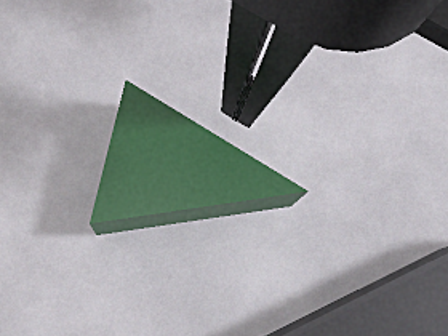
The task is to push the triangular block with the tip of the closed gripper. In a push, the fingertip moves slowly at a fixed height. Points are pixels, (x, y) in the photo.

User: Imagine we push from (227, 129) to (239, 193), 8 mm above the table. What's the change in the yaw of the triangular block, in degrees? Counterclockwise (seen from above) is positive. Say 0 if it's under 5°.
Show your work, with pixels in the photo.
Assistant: In the photo, it goes mostly down.
The center of mass is at (172, 172).
The push's line passes right of the center of mass.
Pushing down, right of the center of mass, turns it clockwise.
Answer: -19
